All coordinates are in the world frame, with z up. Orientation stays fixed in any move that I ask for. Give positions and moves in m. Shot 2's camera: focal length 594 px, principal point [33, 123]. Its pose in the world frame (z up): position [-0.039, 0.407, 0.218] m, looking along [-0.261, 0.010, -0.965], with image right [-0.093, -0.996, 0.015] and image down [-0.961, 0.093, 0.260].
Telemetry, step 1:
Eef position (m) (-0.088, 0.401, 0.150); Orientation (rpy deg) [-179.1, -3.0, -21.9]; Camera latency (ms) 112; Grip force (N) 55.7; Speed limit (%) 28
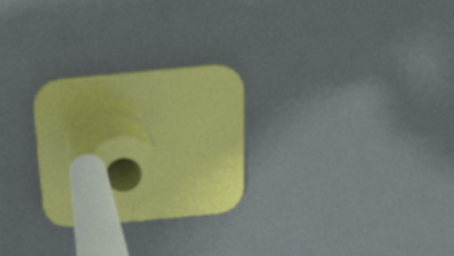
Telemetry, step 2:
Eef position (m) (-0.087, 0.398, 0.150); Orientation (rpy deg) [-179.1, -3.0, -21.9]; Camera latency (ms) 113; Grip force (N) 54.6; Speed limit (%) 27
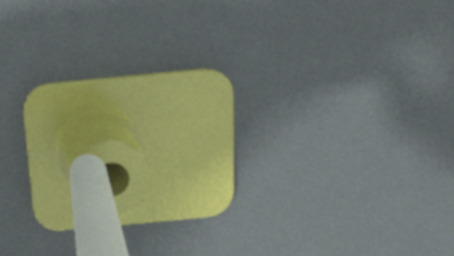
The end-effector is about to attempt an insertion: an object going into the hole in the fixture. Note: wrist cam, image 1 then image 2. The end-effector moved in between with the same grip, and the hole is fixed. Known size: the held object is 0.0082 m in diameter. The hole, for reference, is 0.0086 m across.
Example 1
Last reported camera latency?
113 ms

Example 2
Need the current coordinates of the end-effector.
(-0.087, 0.398, 0.150)

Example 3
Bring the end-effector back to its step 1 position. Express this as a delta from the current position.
(-0.001, 0.003, 0.000)

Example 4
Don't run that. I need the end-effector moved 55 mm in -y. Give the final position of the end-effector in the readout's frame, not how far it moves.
(-0.087, 0.343, 0.150)
